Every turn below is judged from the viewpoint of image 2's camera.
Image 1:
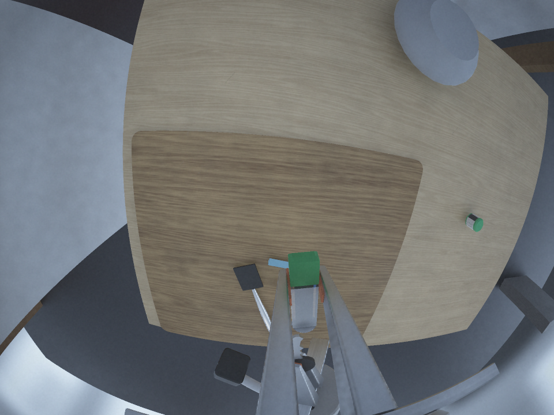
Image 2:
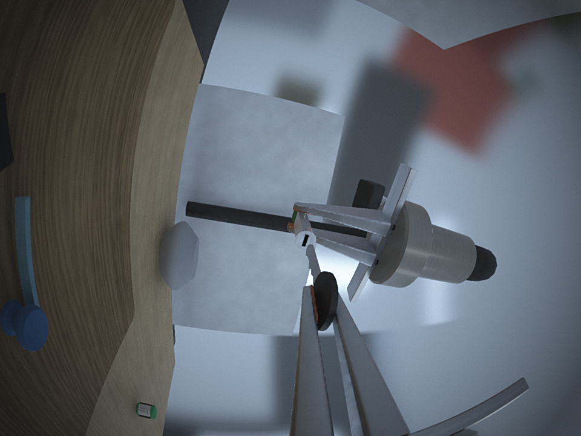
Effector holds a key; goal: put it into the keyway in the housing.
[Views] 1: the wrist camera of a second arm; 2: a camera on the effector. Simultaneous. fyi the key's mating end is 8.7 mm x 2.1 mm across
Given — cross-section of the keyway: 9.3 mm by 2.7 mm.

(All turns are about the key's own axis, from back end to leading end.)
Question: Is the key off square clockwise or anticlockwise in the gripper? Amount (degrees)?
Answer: Clockwise, 21.3°

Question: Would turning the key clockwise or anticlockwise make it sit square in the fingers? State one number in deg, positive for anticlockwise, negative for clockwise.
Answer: 21.3
